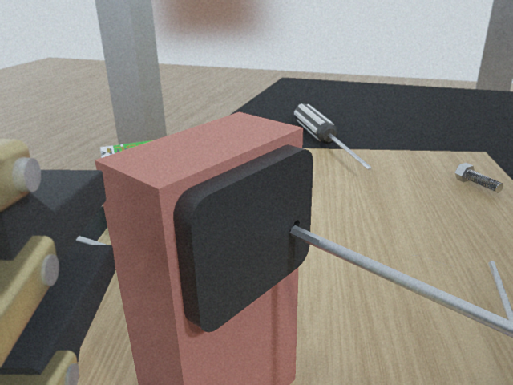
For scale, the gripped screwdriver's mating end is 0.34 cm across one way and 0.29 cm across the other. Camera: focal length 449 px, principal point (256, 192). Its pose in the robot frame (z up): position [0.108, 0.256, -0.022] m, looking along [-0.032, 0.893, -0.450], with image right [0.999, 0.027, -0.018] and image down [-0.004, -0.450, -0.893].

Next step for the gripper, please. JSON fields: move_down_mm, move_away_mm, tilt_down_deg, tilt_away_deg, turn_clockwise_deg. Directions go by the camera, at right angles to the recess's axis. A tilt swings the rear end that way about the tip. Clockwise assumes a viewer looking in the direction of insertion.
{"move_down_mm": -1.8, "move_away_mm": 1.3, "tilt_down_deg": -1, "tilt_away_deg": -4, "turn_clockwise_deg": 0}
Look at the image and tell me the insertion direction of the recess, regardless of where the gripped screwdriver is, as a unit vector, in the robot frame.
[-0.77, 0.64, 0.00]
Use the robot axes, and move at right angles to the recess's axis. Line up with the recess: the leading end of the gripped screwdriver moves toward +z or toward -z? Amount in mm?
+z, 1 mm
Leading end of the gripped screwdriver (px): (292, 230)
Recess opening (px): (296, 225)
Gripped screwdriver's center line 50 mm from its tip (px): (462, 307)
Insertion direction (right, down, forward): [-0.75, -0.29, 0.60]
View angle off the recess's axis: 60°
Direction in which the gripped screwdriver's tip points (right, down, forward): [-0.78, -0.33, 0.54]
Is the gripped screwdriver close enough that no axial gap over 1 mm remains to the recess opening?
Yes
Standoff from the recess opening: 0 mm
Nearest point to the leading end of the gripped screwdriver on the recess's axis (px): (296, 225)
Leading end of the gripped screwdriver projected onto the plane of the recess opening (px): (291, 230)
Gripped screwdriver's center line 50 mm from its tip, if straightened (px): (462, 301)
